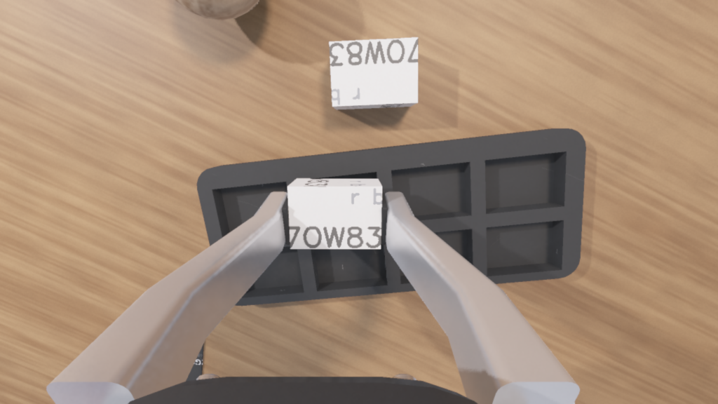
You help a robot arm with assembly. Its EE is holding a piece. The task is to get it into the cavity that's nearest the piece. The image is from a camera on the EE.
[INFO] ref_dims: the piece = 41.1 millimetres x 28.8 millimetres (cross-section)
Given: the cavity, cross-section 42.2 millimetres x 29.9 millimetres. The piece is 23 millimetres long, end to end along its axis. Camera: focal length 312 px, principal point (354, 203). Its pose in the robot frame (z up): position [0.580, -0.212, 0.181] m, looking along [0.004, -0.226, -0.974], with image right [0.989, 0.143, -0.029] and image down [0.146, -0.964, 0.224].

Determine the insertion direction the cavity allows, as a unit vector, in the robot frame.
[0.00, 0.00, -1.00]

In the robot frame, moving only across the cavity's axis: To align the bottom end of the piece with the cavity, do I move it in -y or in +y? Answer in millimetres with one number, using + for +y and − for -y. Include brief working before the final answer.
Move right ≈ 1.1 mm, along [0.99, 0.14, 0.00]
Move down in the image ≈ 0.8 mm, along [0.14, -0.99, 0.00]
y: 1.1 × 0.14 + 0.8 × -0.99 = -0.6 mm
So: -0.6

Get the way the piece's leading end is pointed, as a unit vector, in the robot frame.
[-0.03, -0.01, -1.00]

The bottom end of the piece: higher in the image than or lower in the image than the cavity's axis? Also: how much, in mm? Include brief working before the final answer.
Leading end at (337, 206), cavity at (341, 202)
Gap along the axis ≈ 12.9 mm
Pushed straight in, it lands at (339, 200)
Its miss has a component of 1.5 px up in the image
Scale that way ≈ 1.75 px/mm
Offset = 1.5 / 1.75 = 0.9 mm
So: 0.9 mm higher

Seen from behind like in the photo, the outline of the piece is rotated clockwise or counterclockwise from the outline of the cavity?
clockwise

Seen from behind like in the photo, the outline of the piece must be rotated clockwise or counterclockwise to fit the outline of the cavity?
counterclockwise
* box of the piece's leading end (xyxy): [296, 178, 378, 233]
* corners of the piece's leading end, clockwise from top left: (296, 178), (378, 178), (376, 233), (298, 232)
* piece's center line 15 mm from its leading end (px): (336, 213)
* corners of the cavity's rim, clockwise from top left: (300, 179), (376, 171), (381, 224), (307, 231)
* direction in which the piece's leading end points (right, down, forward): [0.00, -0.22, 0.97]
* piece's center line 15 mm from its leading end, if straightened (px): (335, 213)
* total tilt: 2 degrees
